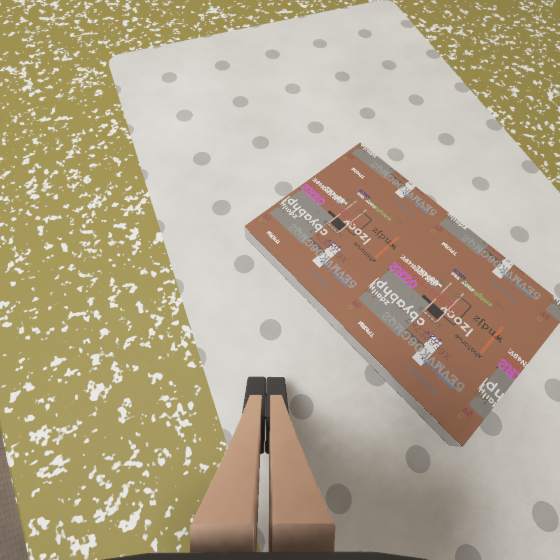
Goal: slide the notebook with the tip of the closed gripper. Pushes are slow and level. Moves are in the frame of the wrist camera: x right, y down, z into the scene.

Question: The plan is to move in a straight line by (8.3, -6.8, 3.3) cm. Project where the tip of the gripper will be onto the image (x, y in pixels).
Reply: (413, 254)

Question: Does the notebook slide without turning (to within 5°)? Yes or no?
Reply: Yes
